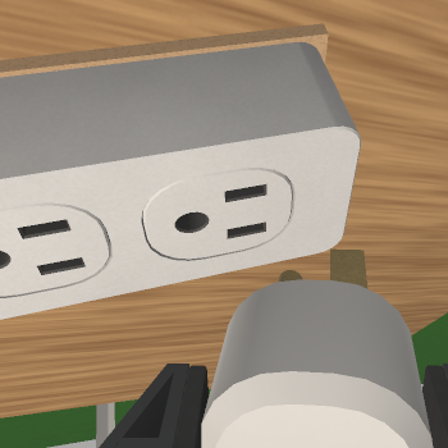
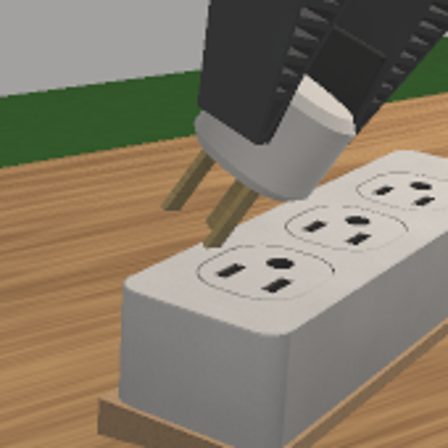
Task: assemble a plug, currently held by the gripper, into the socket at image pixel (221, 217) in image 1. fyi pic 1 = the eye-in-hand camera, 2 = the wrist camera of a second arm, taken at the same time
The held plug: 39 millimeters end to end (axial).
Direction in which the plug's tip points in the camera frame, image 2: [-0.59, 0.79, 0.13]
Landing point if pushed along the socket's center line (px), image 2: (197,287)
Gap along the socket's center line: 1.38 cm
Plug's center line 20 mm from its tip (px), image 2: (254,155)
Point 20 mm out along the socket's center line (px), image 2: (271,188)
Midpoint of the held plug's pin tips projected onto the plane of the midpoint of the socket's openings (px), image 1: (301,220)
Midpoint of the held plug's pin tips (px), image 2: (201,228)
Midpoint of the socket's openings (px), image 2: (266,271)
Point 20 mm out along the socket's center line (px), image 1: (238,314)
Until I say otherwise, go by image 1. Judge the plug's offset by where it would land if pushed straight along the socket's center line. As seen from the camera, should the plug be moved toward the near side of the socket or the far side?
near
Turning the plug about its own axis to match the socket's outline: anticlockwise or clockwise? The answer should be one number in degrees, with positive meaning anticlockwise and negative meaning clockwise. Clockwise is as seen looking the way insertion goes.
-2
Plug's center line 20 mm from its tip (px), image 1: (318,361)
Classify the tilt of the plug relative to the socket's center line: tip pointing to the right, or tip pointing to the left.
Right
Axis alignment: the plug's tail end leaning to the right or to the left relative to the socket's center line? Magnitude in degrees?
Left, 15°
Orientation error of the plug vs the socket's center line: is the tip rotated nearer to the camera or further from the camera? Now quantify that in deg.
Further, 29°
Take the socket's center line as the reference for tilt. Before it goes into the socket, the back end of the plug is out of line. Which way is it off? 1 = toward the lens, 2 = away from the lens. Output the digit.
1
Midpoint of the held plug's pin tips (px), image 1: (320,279)
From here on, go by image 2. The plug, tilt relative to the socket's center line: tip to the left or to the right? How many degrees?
Left, 32°
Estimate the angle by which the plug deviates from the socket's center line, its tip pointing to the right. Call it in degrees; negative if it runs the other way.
-32
